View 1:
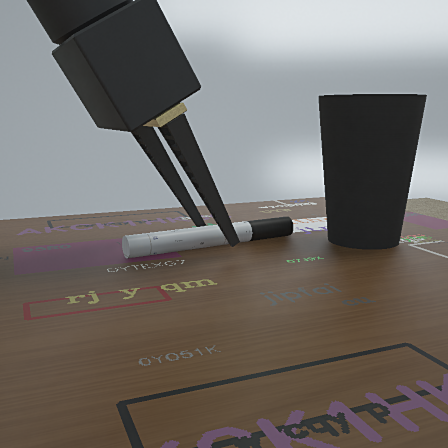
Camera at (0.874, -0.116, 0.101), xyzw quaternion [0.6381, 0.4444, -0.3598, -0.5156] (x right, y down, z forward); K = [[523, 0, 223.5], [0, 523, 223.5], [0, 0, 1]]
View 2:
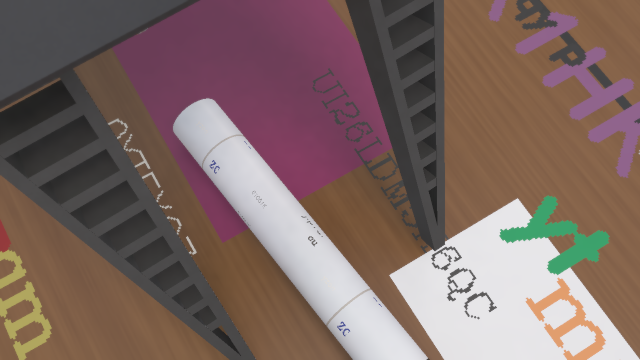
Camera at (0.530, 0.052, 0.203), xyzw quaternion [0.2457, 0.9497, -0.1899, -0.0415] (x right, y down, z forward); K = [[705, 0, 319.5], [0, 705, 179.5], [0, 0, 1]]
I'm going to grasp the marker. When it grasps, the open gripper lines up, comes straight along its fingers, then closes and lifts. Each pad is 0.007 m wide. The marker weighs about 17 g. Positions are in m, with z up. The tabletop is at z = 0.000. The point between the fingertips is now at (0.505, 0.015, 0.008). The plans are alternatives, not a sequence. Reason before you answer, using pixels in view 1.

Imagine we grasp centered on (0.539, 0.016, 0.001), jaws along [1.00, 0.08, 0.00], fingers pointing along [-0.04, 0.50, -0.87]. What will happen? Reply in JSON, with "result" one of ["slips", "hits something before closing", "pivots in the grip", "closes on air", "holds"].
Open fingertips: (217, 246) and (253, 266)
Their height above the table: 0.001 m
Way in: a finger hits the marker at (200, 227).
Answer: {"result": "hits something before closing"}

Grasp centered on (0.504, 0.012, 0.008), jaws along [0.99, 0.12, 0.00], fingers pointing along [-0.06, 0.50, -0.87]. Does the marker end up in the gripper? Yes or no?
Open fingertips: (197, 228) and (230, 243)
Their height above the table: 0.008 m
Way in: clear.
The fingers overlap it by 0.011 m from their tips.
Width at the pads: 0.015 m
Once gripped, the pads press on it head-on.
Weight: about 17 g
Center of mass: (213, 235)
The pads can hold that.
Answer: Yes

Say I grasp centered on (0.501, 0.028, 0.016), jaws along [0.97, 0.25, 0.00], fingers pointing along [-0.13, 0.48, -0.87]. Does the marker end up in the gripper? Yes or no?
Open fingertips: (210, 217) and (254, 229)
Their height above the table: 0.016 m
Way in: clear.
The fingers overlap it by 0.002 m from their tips.
They meet a corner or a slope.
That's too steep for friction to hold.
Answer: No

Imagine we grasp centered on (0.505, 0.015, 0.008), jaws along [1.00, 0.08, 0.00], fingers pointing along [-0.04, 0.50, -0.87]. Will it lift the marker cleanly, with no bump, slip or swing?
Open fingertips: (203, 227) and (234, 243)
Their height above the table: 0.008 m
Way in: clear.
The fingers overlap it by 0.011 m from their tips.
Width at the pads: 0.015 m
Once gripped, the pads press on it about 5° from head-on.
Weight: about 17 g
Center of mass: (213, 235)
The pads can hold that.
Answer: Yes

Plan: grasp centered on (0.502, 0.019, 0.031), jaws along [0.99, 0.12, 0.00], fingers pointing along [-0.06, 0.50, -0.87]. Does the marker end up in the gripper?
Open fingertips: (205, 199) and (239, 211)
Their height above the table: 0.031 m
Way in: clear.
Between the pads: nothing. They close 0.015 m short of it.
Answer: No

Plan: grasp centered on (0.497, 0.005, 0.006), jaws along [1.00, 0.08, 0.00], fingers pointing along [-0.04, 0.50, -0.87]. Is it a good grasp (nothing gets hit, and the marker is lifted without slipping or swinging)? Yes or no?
Open fingertips: (188, 228) and (217, 244)
Their height above the table: 0.006 m
Way in: clear.
The fingers overlap it by 0.013 m from their tips.
Width at the pads: 0.015 m
Once gripped, the pads press on it head-on.
Weight: about 17 g
Center of mass: (213, 235)
The pads can hold that.
Answer: Yes
